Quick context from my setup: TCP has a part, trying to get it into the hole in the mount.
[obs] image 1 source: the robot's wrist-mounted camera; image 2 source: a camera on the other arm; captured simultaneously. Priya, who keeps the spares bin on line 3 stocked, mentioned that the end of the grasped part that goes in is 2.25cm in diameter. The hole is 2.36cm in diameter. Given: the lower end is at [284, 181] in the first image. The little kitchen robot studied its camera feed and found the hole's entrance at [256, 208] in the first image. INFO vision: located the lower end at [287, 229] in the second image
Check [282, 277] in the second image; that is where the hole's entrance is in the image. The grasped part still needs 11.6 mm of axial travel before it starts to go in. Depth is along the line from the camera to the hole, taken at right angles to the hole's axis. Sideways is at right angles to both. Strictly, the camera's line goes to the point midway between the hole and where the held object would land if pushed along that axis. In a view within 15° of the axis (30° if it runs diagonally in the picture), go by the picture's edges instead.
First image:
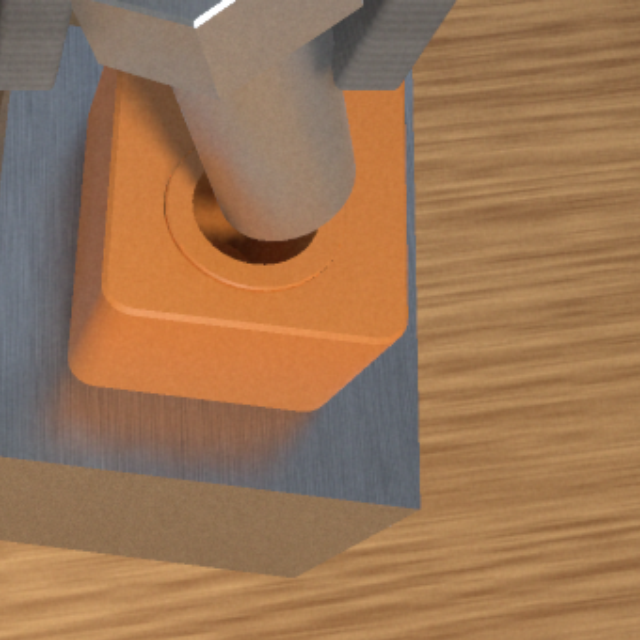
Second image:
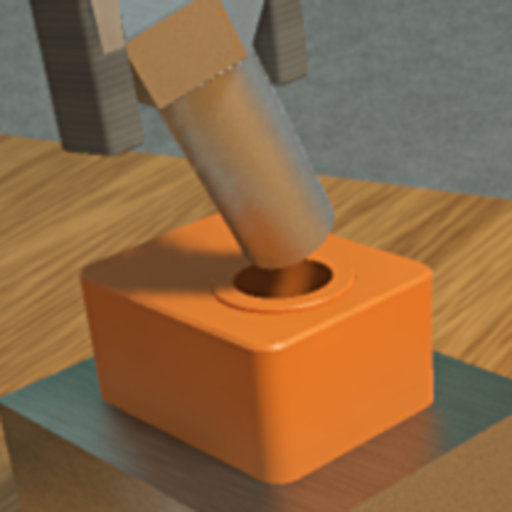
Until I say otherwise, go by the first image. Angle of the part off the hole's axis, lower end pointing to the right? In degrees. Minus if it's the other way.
24
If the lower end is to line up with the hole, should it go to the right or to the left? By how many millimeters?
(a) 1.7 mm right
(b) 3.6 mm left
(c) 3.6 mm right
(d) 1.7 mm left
d
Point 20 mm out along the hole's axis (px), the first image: [299, 142]
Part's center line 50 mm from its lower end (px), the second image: [189, 51]
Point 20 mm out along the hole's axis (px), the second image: [275, 192]
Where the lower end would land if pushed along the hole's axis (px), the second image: [291, 278]
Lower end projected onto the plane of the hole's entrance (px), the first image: [260, 217]
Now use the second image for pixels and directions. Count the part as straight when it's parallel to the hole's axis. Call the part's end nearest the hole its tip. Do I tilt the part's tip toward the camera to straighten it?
Yes.
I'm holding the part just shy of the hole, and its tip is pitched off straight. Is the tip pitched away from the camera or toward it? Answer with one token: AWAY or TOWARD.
AWAY
